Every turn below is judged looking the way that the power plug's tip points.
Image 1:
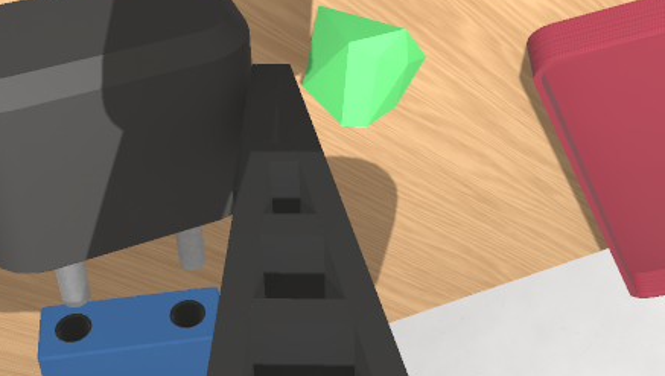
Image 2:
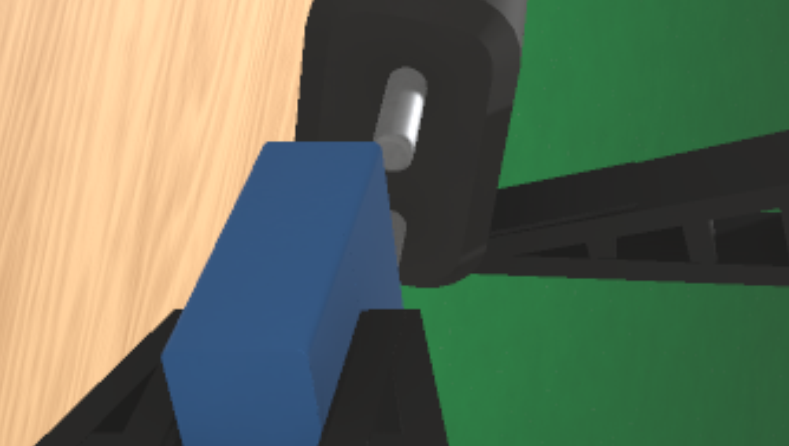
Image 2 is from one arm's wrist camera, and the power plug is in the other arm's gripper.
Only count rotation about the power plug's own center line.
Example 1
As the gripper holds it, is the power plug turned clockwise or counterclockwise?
Counterclockwise
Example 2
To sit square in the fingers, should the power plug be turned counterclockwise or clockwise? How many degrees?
25° clockwise
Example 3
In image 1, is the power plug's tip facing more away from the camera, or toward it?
Away
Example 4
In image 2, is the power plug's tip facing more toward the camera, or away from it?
Toward
